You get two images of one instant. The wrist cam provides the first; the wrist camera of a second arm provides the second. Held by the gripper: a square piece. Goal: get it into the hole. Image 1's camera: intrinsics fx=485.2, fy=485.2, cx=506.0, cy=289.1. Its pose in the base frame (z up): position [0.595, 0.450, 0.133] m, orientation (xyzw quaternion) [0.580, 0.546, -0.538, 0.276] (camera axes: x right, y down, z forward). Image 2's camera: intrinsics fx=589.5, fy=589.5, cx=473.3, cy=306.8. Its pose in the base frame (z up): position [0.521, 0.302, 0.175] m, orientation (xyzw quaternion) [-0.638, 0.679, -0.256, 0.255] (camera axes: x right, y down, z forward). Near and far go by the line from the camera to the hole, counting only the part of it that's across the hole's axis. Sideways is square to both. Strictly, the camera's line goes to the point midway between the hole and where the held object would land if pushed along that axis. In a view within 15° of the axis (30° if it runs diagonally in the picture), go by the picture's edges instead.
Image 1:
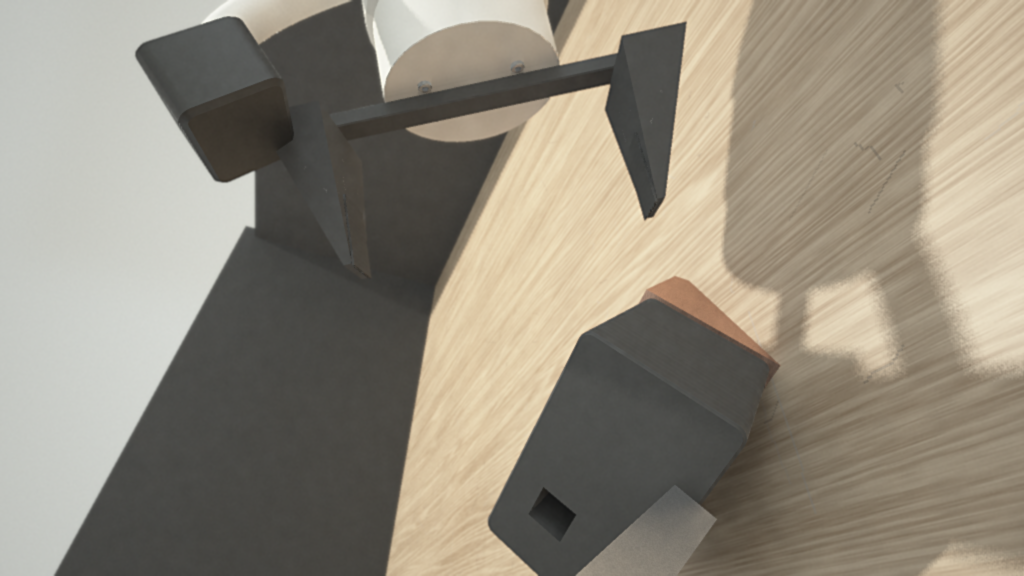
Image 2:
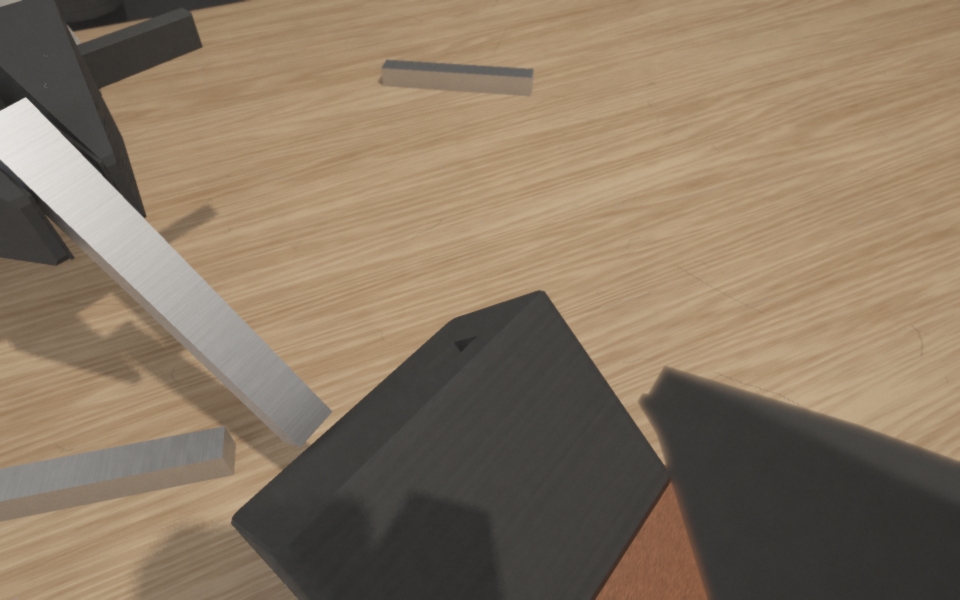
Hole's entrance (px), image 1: (551, 514)
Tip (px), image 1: (683, 518)
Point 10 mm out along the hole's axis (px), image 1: (535, 533)
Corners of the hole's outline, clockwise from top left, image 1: (543, 486), (576, 514), (559, 542), (528, 514)
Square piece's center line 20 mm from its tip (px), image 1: (654, 551)
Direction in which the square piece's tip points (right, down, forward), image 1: [0.59, 0.04, 0.80]
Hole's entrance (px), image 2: (448, 354)
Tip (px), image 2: (308, 427)
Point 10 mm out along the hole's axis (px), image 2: (424, 321)
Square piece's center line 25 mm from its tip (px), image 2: (237, 357)
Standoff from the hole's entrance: 4.1 mm
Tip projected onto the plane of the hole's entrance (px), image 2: (318, 439)
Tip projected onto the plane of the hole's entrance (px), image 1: (686, 510)
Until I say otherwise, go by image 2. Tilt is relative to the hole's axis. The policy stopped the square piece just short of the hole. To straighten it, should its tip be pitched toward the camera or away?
Its tip should be pitched toward the camera.
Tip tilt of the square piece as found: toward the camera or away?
As found, the tip is tilted 10° away from the camera.
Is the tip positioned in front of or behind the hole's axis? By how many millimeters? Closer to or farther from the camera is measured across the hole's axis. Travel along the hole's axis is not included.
Behind, 16.9 mm
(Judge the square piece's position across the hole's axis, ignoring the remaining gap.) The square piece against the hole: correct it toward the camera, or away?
toward the camera
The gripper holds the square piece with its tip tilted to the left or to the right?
The tip is tilted to the right.
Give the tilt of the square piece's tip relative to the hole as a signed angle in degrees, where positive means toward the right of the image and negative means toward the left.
+4°
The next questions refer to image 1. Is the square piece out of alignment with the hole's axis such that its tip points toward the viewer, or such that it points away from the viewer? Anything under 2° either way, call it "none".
Away
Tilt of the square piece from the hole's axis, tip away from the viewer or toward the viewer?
Away
